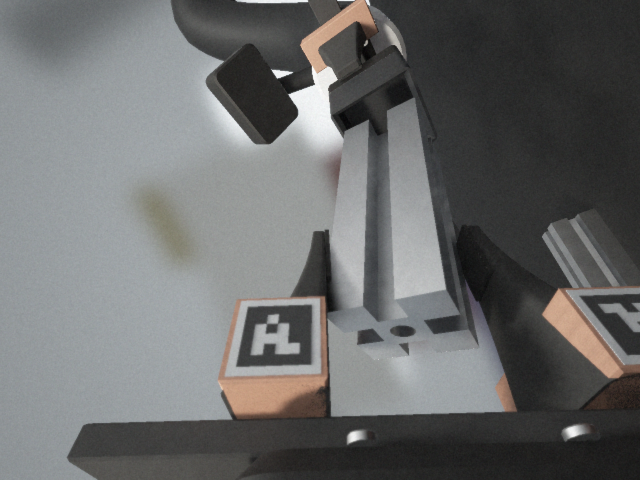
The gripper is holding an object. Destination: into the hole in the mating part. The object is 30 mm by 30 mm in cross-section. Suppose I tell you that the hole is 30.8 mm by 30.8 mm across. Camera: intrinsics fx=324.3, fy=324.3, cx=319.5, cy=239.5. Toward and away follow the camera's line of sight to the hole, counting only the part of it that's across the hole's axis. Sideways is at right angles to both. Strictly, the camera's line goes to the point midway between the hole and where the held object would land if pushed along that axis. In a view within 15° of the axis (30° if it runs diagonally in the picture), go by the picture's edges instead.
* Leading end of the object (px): (392, 144)
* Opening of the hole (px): (385, 126)
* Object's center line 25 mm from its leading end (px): (394, 181)
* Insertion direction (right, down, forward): [-0.02, -0.71, 0.71]

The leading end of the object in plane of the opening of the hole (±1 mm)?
No
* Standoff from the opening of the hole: 12.1 mm
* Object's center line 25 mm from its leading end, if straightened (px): (404, 178)
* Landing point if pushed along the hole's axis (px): (387, 131)

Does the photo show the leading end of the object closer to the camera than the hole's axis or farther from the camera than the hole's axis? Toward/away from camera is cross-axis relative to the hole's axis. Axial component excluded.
Farther

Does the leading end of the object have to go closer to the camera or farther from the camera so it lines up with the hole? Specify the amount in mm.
2.6 mm closer

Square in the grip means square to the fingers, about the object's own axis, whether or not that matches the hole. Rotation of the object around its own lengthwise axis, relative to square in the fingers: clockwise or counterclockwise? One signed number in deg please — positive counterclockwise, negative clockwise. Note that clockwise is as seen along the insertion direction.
+30

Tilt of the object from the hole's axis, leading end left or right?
Right

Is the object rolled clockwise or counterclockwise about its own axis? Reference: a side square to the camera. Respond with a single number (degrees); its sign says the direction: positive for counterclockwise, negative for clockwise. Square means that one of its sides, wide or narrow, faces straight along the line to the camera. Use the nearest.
+20
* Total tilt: 9°
